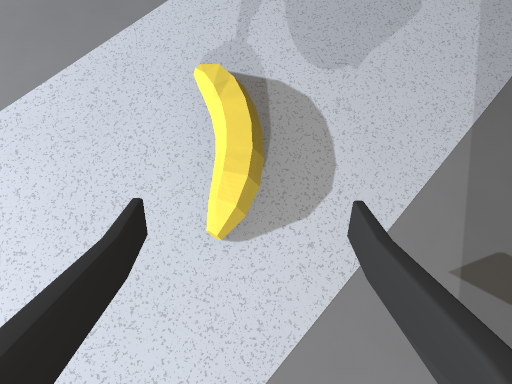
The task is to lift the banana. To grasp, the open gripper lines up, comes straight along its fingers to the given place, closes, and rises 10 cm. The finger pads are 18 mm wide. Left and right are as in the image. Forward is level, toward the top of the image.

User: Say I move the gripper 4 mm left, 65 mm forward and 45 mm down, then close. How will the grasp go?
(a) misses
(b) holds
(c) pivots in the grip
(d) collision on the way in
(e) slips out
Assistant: a

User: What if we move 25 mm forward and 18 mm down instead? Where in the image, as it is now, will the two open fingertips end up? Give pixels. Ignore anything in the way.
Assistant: (161, 179) and (333, 181)

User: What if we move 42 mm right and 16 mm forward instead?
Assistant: (249, 182) and (442, 185)

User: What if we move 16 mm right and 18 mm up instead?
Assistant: (177, 201) and (408, 204)

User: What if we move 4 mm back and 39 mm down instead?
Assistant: (164, 249) and (329, 250)

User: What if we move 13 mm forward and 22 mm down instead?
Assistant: (161, 206) and (334, 208)

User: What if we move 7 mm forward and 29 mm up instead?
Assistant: (124, 169) and (372, 173)

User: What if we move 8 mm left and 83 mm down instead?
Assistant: (167, 258) and (299, 259)
